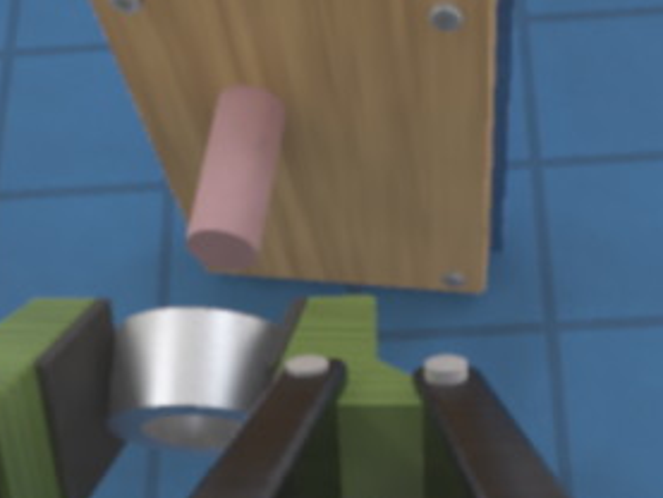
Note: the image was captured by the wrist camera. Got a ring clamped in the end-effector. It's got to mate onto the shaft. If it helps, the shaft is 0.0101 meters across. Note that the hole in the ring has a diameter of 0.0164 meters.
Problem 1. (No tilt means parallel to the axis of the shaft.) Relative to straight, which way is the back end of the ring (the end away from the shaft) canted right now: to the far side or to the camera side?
Far side

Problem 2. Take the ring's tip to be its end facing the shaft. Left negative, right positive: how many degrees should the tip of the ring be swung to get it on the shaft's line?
7°

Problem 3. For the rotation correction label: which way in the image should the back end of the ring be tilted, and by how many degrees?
Left, 7°

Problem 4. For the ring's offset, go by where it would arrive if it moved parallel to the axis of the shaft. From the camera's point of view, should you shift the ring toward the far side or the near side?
The near side

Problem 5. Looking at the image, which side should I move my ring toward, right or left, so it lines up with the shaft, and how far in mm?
Left, 0.8 mm

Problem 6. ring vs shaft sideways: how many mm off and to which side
0.8 mm, right
